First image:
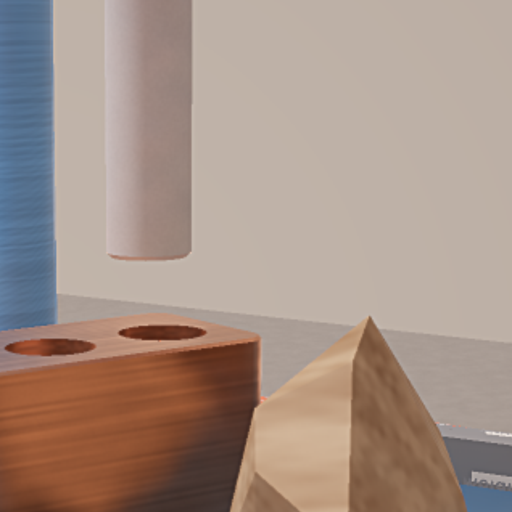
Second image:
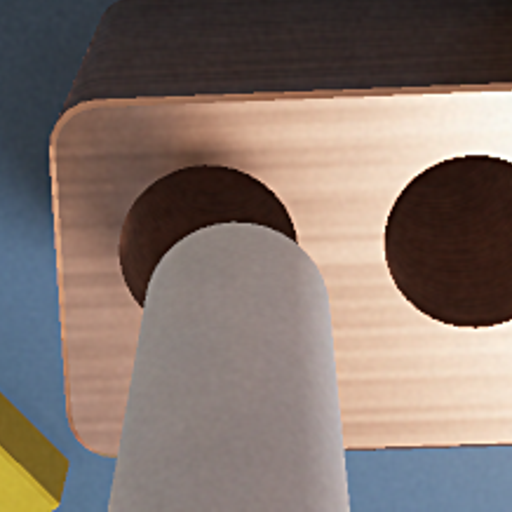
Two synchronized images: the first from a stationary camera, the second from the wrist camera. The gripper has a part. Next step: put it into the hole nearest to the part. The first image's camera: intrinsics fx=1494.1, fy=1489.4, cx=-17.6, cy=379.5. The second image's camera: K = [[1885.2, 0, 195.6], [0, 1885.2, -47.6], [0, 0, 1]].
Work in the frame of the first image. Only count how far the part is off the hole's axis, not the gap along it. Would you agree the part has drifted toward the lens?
Yes
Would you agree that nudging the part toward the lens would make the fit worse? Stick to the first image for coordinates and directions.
Yes
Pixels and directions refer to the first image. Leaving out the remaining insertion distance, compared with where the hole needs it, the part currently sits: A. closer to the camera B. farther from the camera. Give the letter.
A
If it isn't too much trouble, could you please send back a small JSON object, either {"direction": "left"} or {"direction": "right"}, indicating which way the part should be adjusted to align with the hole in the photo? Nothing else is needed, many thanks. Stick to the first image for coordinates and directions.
{"direction": "right"}
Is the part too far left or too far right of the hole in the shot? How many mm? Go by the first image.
Left, 2.7 mm
